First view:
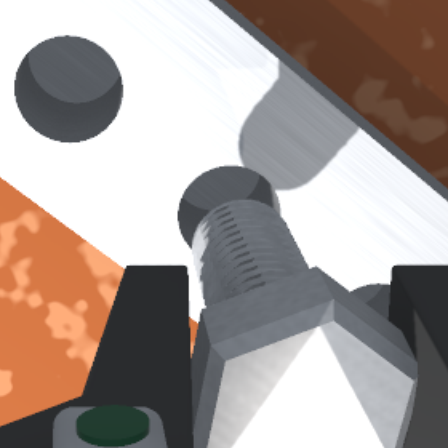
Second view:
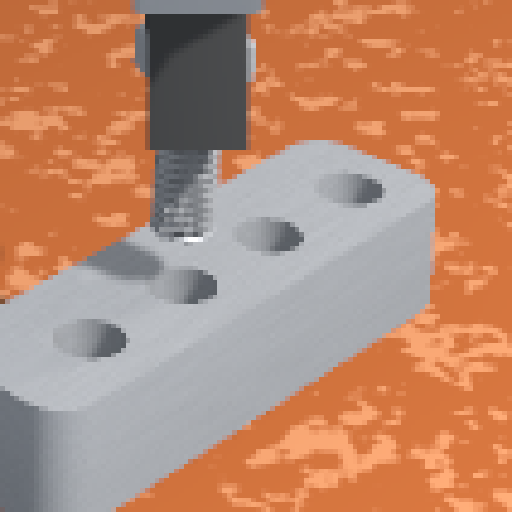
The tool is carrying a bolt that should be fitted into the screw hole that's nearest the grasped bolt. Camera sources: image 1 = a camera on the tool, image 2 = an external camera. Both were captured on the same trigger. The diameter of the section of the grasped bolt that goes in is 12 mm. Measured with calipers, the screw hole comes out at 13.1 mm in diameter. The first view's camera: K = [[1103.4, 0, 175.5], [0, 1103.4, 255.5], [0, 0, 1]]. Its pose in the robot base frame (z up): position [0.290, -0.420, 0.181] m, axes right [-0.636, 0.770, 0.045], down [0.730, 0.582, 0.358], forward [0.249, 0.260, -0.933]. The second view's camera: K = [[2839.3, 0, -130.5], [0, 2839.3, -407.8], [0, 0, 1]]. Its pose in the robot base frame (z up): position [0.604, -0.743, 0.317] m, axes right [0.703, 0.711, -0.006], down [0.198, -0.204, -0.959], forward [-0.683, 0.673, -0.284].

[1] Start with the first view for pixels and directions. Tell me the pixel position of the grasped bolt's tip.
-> (240, 244)

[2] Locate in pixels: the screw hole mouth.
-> (229, 215)

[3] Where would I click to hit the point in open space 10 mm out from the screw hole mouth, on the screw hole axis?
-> (236, 242)

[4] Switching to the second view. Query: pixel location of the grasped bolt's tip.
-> (182, 228)

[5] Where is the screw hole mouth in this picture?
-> (182, 285)

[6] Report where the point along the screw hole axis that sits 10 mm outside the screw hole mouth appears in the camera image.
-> (183, 236)

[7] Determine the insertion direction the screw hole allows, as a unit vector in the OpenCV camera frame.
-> [0.01, 0.96, 0.28]

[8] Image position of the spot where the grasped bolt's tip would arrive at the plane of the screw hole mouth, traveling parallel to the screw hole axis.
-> (180, 284)

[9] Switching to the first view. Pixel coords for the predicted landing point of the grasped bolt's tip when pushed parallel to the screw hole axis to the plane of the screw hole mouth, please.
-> (231, 213)

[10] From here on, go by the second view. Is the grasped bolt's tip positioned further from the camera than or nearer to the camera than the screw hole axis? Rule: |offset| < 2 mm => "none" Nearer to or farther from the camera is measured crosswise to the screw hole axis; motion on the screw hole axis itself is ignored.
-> none

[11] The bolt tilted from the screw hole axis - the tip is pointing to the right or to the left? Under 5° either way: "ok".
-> ok

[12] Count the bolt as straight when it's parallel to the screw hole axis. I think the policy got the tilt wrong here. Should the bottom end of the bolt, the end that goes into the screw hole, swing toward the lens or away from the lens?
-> away

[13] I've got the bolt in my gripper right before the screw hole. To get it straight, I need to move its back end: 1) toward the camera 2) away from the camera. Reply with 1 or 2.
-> 1

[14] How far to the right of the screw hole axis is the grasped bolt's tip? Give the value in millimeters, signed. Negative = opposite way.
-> -0.3
